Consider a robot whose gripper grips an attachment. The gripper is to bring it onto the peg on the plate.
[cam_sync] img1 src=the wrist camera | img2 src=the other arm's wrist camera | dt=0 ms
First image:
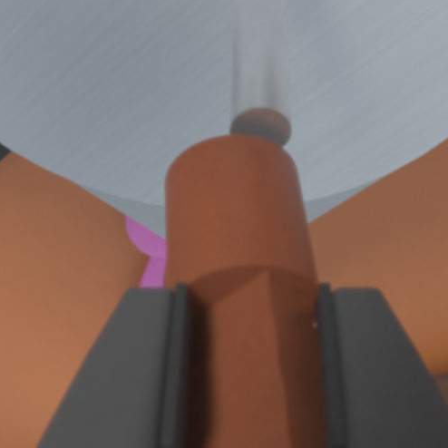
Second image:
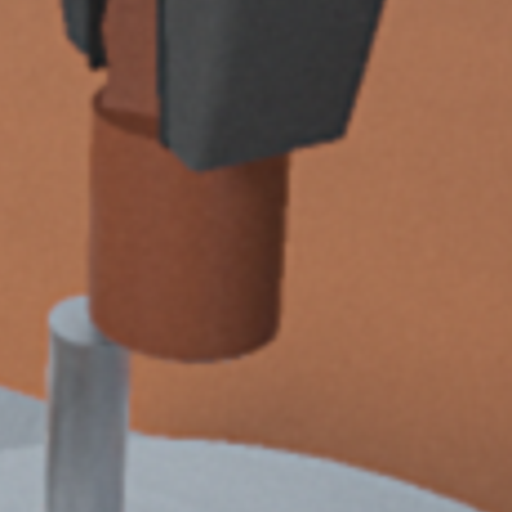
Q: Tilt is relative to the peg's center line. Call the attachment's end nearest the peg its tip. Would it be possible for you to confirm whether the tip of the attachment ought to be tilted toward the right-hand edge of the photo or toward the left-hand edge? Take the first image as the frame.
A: It ought to be tilted toward the right-hand edge.

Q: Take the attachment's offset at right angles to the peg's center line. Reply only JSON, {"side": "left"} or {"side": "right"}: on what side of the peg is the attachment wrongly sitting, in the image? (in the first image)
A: {"side": "left"}

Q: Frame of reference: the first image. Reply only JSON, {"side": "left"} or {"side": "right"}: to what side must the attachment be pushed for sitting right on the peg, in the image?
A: {"side": "right"}

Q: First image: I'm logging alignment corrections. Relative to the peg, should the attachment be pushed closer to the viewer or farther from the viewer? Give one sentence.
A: It should be pushed closer to the viewer.

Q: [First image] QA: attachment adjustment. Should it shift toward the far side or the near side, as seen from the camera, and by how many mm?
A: Near side, 5.8 mm

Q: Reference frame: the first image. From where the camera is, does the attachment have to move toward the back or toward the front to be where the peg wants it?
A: front
